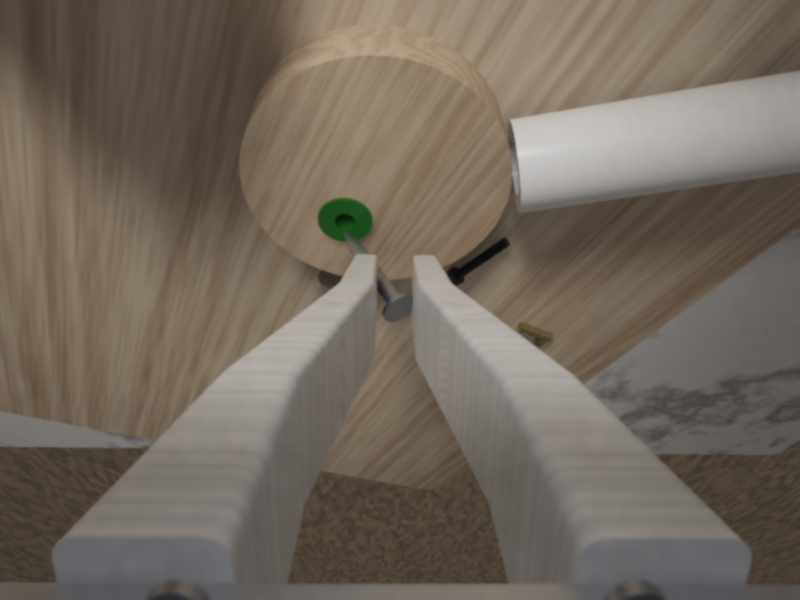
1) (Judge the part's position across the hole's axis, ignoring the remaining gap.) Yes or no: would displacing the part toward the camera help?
Yes
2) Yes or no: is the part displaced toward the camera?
No
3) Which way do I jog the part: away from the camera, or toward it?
toward
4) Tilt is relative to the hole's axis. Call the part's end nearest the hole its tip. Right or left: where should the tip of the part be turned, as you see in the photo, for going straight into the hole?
right
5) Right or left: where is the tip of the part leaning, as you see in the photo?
left
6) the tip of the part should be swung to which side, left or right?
right
